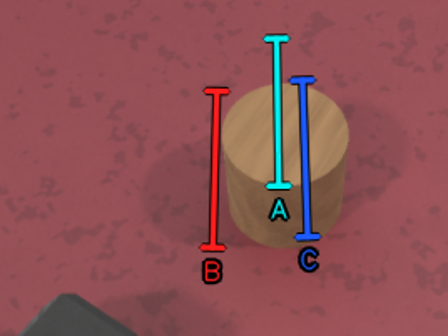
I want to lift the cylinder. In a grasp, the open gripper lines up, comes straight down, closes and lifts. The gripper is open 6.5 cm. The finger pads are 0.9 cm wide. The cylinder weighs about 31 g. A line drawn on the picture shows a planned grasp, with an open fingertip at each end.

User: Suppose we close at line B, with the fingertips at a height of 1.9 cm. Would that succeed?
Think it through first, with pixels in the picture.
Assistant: Open fingertips: [216, 91] and [212, 247]
Way in: clear.
The fingers overlap it by 2.1 cm from their tips.
They meet a corner or a slope.
That's too steep for friction to hold.
Answer: No
